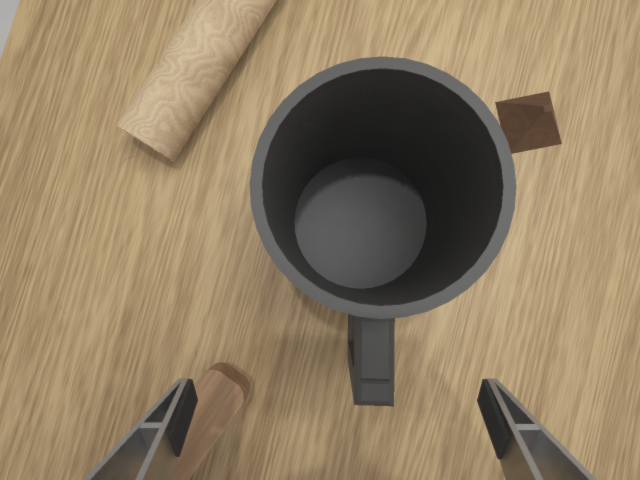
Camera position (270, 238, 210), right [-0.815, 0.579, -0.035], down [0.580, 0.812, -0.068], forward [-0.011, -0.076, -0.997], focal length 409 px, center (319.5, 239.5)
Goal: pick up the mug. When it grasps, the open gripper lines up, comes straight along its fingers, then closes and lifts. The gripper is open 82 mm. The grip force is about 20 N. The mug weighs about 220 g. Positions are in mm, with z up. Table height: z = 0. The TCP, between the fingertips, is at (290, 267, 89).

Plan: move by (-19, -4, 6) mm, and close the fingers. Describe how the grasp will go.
The fingers miss it, and close on air.
